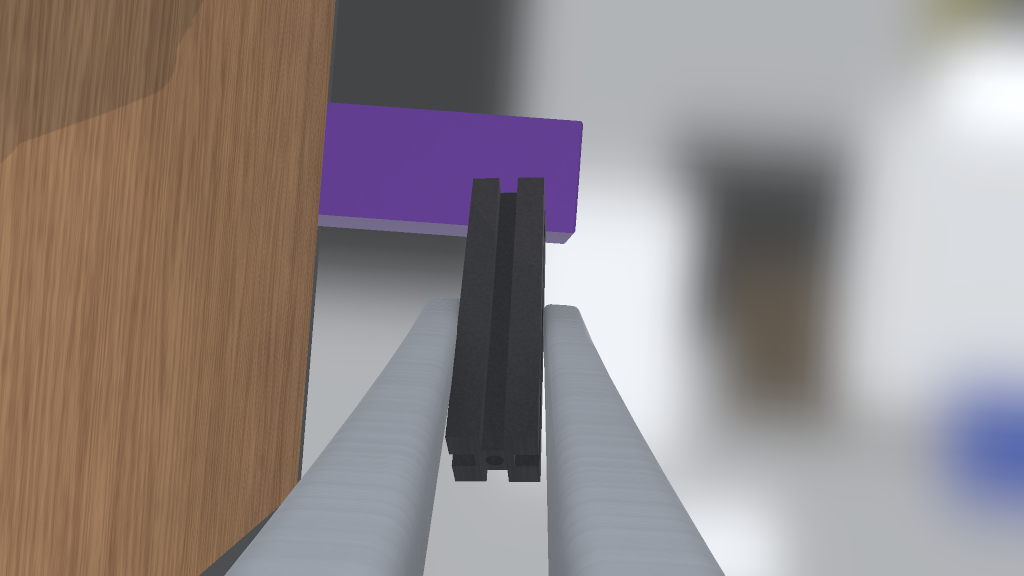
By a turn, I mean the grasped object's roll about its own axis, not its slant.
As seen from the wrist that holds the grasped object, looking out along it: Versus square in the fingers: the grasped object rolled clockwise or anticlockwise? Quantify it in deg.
6.0° anticlockwise
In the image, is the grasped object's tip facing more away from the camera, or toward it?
away
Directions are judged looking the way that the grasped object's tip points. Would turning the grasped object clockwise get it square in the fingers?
yes
